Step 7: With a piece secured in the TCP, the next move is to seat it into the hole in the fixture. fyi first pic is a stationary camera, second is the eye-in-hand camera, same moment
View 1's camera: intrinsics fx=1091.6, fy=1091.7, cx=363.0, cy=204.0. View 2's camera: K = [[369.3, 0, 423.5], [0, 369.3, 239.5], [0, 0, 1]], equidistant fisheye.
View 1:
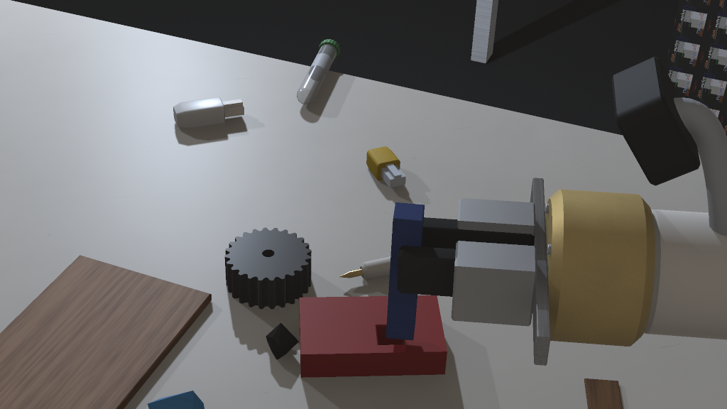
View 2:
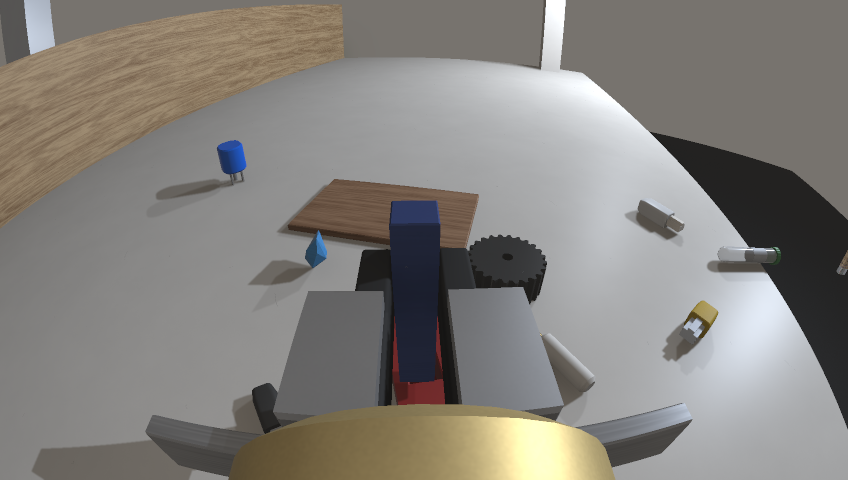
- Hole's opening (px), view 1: (391, 334)
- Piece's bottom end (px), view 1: (400, 330)
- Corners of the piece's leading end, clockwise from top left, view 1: (389, 321), (414, 323), (412, 340), (386, 337)
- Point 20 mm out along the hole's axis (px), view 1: (393, 306)
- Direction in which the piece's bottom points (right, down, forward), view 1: [-0.03, 0.82, 0.58]
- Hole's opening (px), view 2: (423, 367)
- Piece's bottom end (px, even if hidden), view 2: (416, 368)
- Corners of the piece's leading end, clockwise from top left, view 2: (401, 357), (431, 356), (433, 381), (401, 381)
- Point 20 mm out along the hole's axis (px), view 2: (423, 339)
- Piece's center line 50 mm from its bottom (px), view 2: (415, 283)
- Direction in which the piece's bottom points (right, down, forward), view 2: [0.00, 0.83, 0.56]
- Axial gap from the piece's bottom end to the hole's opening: 6.0 mm
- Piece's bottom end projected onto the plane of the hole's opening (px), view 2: (416, 376)
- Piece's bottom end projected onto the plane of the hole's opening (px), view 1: (400, 338)
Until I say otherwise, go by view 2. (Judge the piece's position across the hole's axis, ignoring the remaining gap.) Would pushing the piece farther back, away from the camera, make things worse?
No
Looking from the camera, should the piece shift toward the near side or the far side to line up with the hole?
Far side
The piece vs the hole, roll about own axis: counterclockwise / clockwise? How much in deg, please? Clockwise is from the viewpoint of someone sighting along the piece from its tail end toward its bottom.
Clockwise, 9.9°
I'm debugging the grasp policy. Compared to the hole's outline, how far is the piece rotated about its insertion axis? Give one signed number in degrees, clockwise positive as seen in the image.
9.9°
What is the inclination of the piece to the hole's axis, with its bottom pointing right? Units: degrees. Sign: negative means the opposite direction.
0.0
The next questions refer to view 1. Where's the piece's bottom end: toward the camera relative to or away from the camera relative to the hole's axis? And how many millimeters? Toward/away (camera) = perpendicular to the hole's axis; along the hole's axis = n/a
Toward, 3.1 mm
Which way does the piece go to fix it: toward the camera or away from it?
Away from the camera, 3.1 mm.
